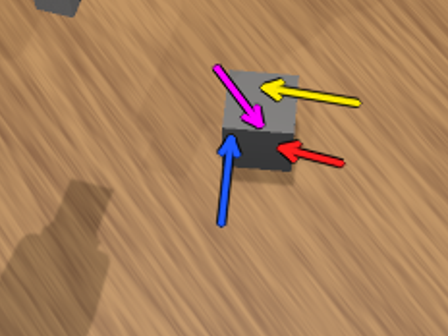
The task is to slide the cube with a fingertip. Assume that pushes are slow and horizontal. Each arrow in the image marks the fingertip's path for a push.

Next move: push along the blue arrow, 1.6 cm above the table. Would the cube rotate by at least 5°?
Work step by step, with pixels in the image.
The push goes from [221, 223] to [231, 138].
In the image, it goes mostly up.
The center of mass is at [260, 121].
The push's line passes left of the center of mass.
Pushing up, left of the center of mass, turns it clockwise.
Answer: Yes
